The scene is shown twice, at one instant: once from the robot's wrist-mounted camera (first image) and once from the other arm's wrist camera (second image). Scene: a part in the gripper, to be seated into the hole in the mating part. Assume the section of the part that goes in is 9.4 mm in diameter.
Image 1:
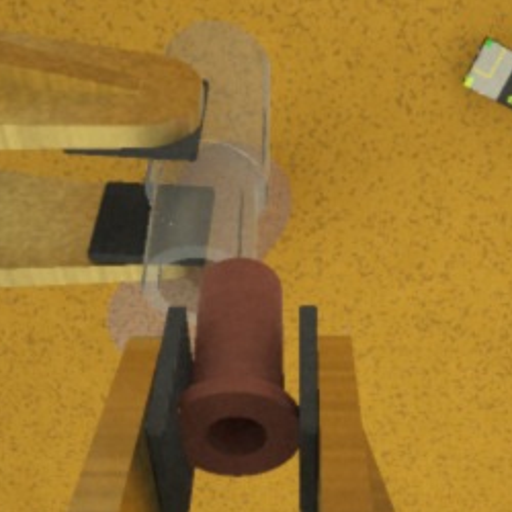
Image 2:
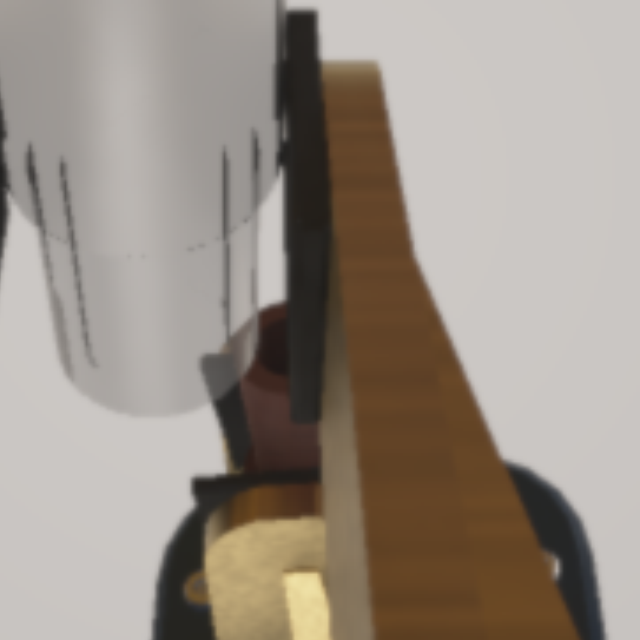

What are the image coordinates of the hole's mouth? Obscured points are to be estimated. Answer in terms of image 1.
(198, 287)
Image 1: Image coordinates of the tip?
(241, 290)
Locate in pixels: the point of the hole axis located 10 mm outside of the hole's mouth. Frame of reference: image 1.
(193, 346)
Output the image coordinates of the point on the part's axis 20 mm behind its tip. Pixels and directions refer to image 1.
(236, 424)
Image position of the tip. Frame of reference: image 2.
(290, 346)
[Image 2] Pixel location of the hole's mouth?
(157, 332)
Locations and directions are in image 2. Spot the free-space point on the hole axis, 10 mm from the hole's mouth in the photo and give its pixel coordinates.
(163, 410)
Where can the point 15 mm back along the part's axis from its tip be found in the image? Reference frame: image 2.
(306, 444)
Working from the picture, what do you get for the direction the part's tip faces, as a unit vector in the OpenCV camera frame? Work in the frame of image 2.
[-0.10, -0.67, -0.73]
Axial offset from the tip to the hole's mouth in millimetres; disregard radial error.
9.9 mm
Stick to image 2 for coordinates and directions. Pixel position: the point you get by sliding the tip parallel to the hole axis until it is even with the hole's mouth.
(293, 267)
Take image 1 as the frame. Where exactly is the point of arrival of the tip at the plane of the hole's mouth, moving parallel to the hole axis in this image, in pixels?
(243, 230)
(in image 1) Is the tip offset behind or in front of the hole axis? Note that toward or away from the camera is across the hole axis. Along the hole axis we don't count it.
In front
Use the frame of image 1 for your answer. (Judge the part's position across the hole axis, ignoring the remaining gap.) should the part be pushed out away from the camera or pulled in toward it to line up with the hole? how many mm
pushed out away from the camera, 10.6 mm
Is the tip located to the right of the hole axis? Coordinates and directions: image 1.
Yes
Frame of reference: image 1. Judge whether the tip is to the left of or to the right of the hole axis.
Right
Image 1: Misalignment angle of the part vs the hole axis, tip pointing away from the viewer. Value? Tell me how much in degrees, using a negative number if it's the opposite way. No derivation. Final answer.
7
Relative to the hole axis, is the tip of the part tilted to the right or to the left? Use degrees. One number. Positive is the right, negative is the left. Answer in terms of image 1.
0
